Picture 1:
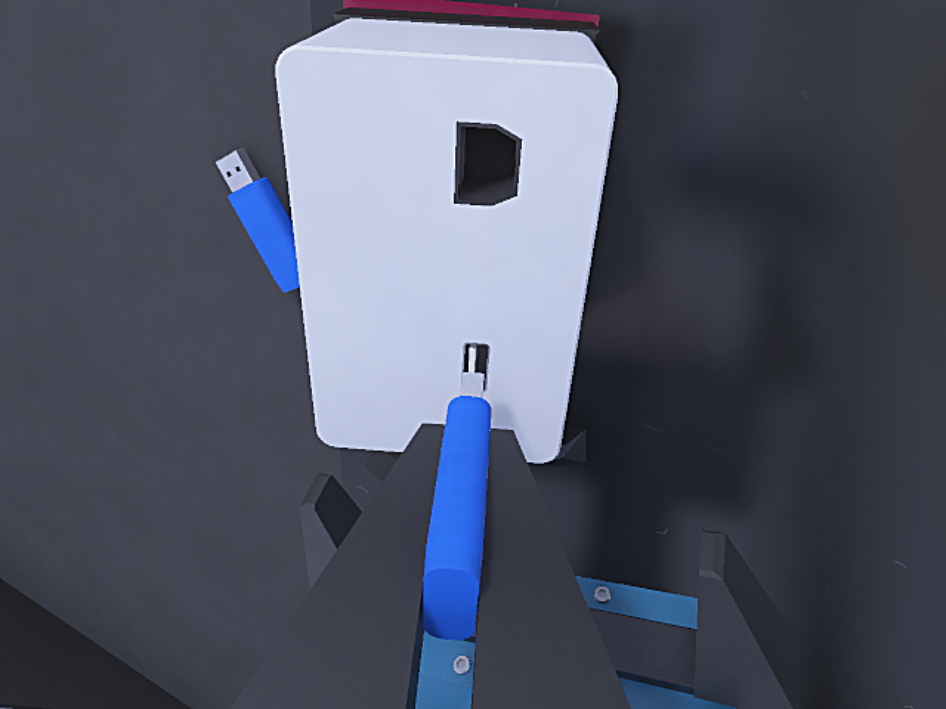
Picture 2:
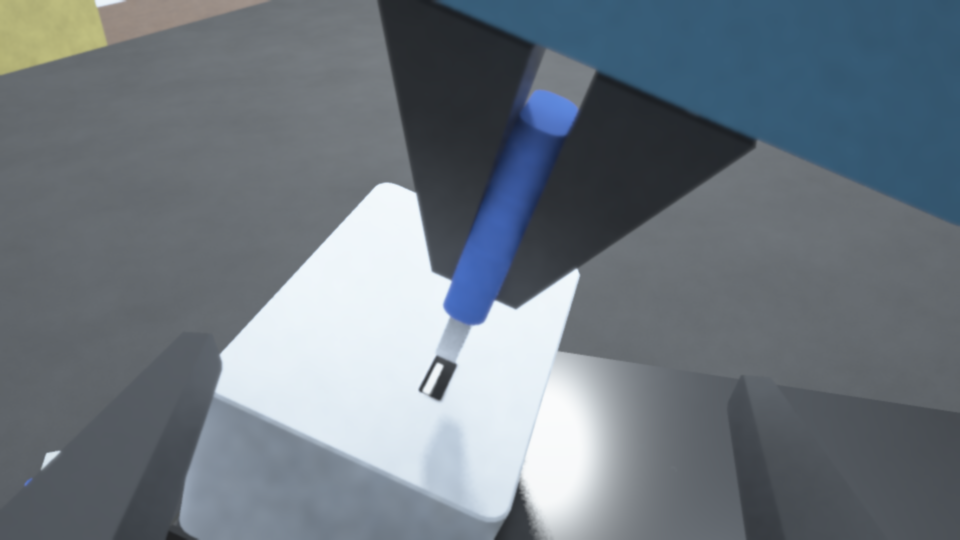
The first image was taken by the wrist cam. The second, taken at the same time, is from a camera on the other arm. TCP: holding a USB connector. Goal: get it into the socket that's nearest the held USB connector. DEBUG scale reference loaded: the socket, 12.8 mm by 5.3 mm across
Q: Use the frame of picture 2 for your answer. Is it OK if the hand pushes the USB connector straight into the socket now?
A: Yes. It's lined up and straight, so guide it straight in.
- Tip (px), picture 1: (472, 394)
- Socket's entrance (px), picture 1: (475, 367)
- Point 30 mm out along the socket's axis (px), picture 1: (465, 456)
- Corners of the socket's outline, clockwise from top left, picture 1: (464, 343), (488, 345), (485, 390), (462, 389)
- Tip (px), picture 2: (453, 341)
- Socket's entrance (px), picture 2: (438, 377)
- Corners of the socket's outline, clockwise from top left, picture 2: (436, 354), (458, 364), (440, 402), (416, 391)
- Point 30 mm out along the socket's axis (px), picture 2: (484, 266)
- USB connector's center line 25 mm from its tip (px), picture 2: (494, 243)
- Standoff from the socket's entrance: 10.4 mm
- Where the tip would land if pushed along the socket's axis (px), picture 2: (438, 377)
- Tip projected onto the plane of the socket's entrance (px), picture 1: (475, 367)
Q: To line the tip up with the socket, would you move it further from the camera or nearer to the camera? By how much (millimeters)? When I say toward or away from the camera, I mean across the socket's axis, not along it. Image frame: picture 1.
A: 0.1 mm further
